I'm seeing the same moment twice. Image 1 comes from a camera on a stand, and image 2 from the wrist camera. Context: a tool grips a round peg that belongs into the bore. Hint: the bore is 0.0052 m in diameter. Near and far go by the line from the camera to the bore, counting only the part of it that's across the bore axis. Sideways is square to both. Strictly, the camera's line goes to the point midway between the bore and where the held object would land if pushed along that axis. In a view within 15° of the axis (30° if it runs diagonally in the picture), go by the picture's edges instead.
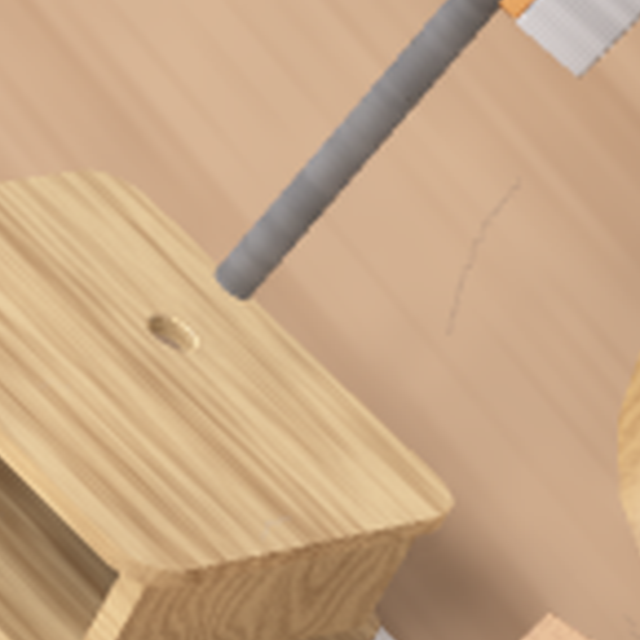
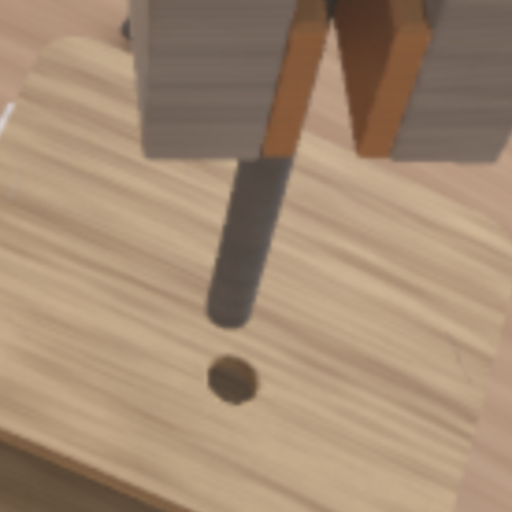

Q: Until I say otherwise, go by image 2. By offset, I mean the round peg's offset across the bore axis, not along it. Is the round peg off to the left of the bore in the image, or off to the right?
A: It's off to the left.

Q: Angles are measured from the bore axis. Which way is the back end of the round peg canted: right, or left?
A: It's canted left.

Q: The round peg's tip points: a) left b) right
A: b

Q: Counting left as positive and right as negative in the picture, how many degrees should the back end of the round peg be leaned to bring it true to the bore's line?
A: -8°

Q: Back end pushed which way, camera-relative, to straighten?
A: Away from the camera.

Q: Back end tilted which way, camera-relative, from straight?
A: Toward the camera.

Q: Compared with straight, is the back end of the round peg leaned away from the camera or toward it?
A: Toward the camera
